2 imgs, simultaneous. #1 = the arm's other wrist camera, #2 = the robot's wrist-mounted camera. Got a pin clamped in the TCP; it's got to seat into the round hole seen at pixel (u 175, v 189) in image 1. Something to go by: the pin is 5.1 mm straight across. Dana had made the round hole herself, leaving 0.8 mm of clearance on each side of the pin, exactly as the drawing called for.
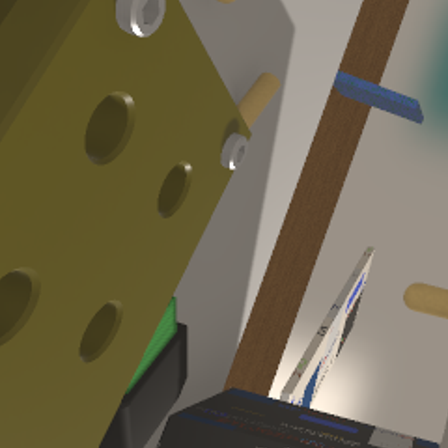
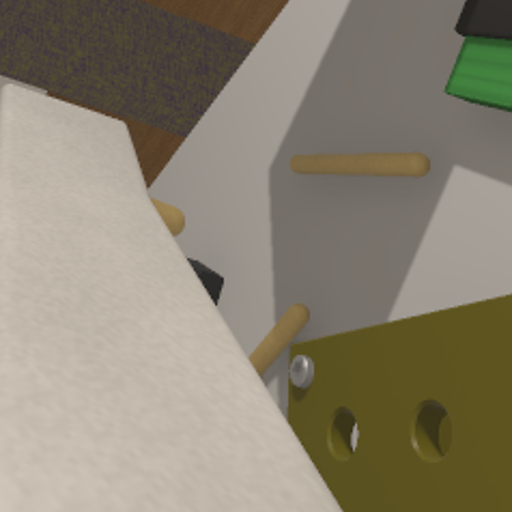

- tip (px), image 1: [404, 293]
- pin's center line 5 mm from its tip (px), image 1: [432, 300]
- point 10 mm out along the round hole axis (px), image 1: [254, 215]
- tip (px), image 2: [183, 226]
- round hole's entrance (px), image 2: [341, 433]
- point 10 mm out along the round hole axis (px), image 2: [285, 418]
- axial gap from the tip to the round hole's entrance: 30.3 mm
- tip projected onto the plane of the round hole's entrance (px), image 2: [341, 275]
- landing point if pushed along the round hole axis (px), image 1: [226, 237]
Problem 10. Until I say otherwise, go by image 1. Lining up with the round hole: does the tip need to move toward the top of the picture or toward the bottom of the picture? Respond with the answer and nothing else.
up
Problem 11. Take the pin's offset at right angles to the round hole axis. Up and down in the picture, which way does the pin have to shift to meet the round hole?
Up
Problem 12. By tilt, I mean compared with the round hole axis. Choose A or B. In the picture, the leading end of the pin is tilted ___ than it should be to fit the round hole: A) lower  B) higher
A
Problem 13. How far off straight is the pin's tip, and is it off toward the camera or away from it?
6°, toward the camera
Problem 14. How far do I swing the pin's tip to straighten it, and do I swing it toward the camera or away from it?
6°, away from the camera
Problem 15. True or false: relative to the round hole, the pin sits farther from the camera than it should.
True
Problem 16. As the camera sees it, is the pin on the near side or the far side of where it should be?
the far side
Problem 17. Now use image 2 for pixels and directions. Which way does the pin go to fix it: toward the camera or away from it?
Toward the camera, 7.1 mm.
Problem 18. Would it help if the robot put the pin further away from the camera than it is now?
No
